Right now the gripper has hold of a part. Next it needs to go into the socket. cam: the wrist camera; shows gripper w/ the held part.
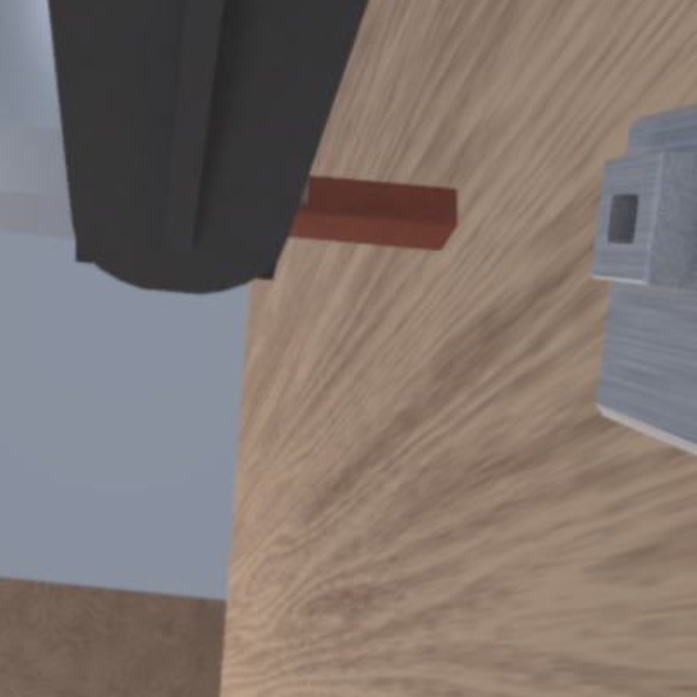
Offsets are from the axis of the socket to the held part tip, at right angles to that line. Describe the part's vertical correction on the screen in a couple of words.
Move it up
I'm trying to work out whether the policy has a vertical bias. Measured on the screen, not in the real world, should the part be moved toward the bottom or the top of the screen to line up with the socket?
Top
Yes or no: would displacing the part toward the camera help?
Yes
